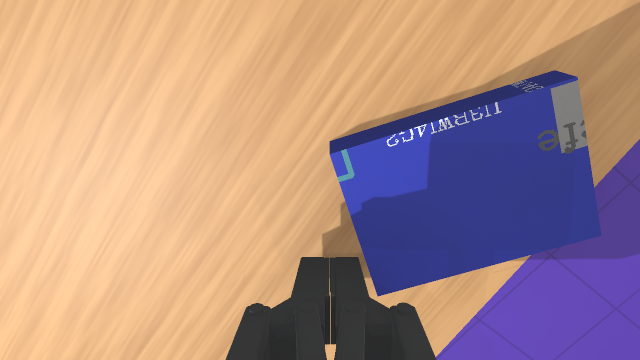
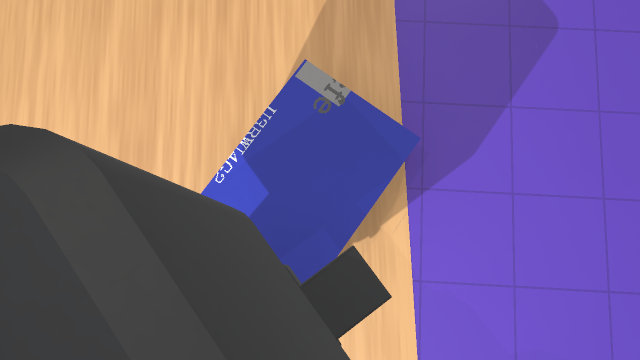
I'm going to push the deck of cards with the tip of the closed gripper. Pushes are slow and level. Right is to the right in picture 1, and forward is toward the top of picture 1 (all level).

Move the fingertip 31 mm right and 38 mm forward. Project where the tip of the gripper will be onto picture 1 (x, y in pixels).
(420, 186)

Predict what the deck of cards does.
It slides, and turns clockwise by about 20° (seen from above).

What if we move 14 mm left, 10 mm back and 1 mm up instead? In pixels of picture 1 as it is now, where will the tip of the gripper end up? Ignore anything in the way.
(293, 304)

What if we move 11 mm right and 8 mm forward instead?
(361, 262)

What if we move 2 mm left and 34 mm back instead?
(323, 353)

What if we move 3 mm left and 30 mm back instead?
(321, 345)
